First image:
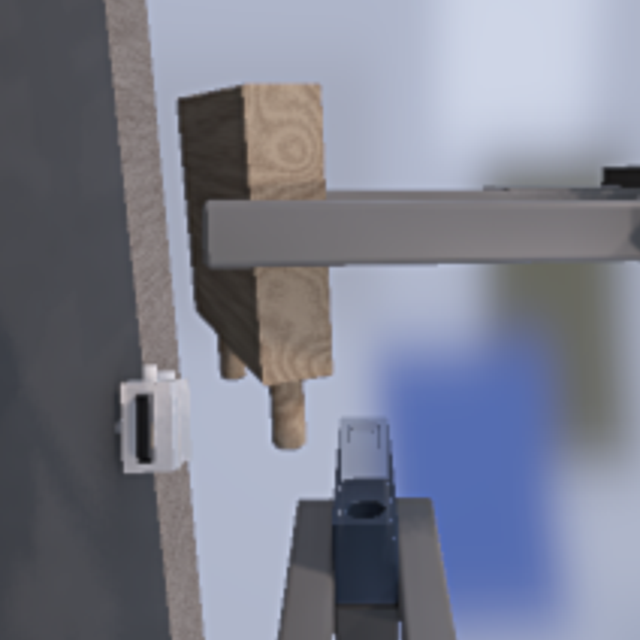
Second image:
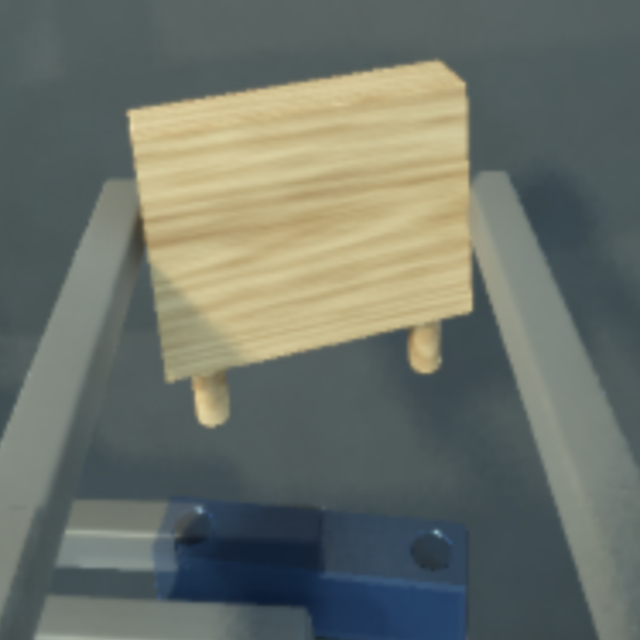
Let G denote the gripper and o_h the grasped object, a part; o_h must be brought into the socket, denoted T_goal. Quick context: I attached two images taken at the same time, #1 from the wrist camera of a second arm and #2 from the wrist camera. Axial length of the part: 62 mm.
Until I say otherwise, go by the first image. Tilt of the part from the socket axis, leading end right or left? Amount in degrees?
1.1° right
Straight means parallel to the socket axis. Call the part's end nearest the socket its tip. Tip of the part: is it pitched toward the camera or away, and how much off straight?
Away, 1.8°
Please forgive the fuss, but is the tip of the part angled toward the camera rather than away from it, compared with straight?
No
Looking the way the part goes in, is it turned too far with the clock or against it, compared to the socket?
Against it
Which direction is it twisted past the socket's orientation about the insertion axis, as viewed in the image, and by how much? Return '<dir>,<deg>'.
counterclockwise,22.7
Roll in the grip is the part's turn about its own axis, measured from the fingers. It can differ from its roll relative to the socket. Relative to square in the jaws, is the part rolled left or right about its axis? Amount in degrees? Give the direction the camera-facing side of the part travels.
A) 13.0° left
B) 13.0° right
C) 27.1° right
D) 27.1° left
B
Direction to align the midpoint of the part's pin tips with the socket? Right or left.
Right
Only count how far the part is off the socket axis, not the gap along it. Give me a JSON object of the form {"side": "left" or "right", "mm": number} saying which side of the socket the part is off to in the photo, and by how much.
{"side": "left", "mm": 21.8}
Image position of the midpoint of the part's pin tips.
x=258, y=407
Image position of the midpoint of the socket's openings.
x=364, y=462
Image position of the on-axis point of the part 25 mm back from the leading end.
x=250, y=288
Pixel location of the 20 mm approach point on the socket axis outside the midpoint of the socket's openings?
x=363, y=370
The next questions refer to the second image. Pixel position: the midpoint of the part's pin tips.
x=322, y=389
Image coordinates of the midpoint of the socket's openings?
x=309, y=538
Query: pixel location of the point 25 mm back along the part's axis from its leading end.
x=313, y=279
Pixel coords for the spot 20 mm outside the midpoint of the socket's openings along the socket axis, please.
x=304, y=447
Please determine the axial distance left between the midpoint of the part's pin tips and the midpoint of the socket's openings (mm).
12.6
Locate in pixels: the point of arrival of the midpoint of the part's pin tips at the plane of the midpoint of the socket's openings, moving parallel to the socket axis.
x=325, y=440
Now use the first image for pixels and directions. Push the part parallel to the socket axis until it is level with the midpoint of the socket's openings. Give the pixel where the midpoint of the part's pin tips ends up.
x=260, y=464
